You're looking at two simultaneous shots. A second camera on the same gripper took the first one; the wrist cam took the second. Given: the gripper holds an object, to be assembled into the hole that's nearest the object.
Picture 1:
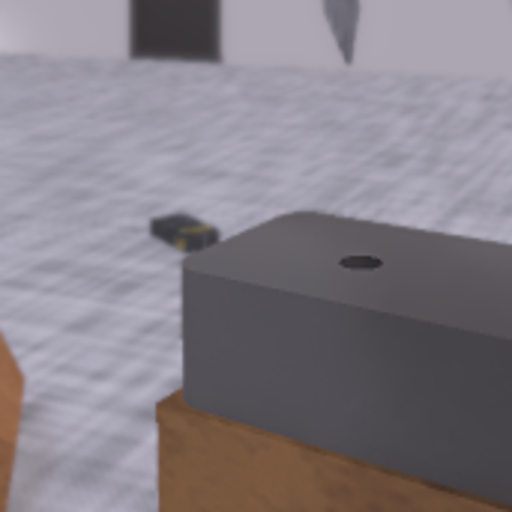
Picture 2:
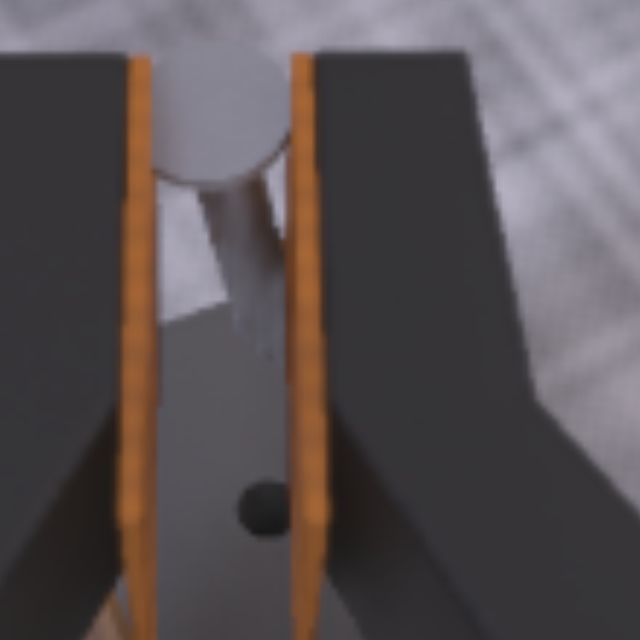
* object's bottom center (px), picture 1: (349, 65)
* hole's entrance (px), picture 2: (268, 509)
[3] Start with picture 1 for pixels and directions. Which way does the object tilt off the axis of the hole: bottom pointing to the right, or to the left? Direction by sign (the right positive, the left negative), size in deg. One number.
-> 7
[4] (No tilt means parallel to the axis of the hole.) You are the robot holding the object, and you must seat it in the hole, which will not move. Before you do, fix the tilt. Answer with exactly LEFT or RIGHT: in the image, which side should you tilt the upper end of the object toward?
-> RIGHT
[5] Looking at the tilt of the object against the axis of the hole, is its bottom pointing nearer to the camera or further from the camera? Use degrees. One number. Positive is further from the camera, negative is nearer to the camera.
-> 5
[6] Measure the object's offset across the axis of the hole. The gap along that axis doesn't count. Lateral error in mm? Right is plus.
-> -1 mm
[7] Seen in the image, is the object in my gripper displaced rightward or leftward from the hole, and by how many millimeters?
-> Leftward, 1 mm
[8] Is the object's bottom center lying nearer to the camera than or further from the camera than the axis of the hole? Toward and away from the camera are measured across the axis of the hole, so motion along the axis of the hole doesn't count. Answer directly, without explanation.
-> further
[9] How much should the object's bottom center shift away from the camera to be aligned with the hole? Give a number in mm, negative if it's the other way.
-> -2
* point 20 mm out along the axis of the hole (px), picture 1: (360, 85)
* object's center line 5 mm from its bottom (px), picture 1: (343, 21)
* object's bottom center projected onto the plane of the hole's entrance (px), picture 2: (270, 483)
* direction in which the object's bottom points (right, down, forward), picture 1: [0.14, 0.98, 0.16]
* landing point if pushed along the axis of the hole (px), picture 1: (350, 257)
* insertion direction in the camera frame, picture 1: [0.01, 1.00, 0.09]
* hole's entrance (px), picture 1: (360, 262)
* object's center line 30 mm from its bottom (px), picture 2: (213, 117)
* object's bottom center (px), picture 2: (277, 359)
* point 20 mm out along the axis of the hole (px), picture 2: (274, 400)
